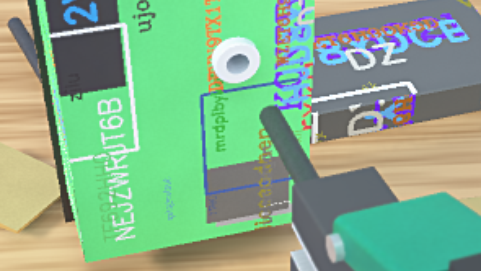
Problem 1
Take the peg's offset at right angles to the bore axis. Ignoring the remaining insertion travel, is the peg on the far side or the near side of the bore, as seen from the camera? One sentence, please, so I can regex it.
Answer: It is on the far side.
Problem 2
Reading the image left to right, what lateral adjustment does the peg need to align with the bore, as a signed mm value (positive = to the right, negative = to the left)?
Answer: -1.8 mm
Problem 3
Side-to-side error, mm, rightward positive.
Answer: 1.8 mm
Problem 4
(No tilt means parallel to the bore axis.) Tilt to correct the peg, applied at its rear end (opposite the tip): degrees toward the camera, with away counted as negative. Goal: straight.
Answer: -10°
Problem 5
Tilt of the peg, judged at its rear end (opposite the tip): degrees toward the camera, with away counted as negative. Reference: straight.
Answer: 10°
